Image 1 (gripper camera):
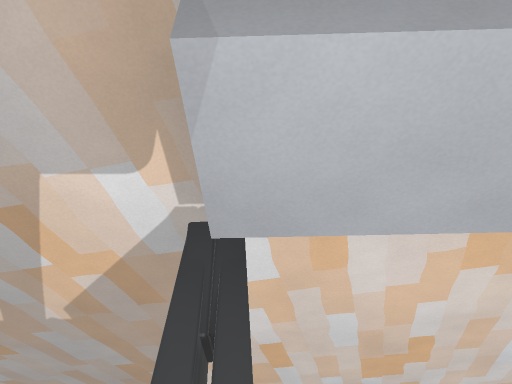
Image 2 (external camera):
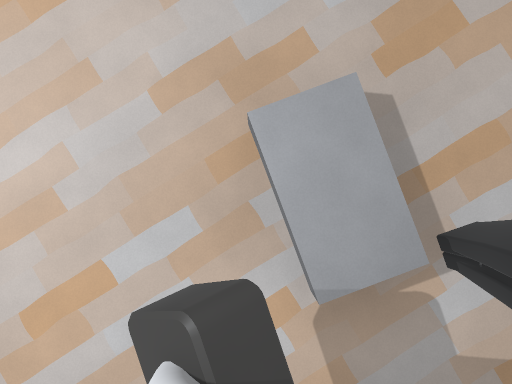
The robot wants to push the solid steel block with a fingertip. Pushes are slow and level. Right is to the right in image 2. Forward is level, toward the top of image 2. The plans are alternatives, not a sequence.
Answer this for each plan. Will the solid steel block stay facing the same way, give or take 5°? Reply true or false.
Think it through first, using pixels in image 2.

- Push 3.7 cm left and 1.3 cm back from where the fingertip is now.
Center of mass: [331, 188]
Path: [462, 244] to [379, 273]
Looking along the push, its line passes 4.2 cm left of the center of mass.
Pushing on the left turns it clockwise.
Answer: false

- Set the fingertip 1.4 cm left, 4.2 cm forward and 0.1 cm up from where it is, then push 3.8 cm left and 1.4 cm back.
Center of mass: [331, 188]
Path: [431, 150] to [347, 182]
The line of the push goes through the center of mass.
That leaves almost no lever to turn it.
Answer: true

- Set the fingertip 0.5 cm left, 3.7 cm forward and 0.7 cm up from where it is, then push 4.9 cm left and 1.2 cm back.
Center of mass: [331, 188]
Path: [457, 160] to [344, 186]
The line of the push goes through the center of mass.
That leaves almost no lever to turn it.
Answer: true
